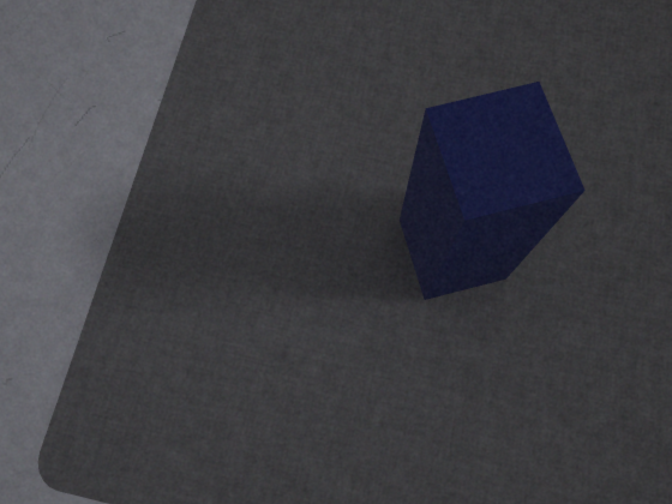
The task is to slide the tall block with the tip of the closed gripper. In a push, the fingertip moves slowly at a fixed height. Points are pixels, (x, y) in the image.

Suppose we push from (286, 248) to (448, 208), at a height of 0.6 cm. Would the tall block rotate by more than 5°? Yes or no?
Yes
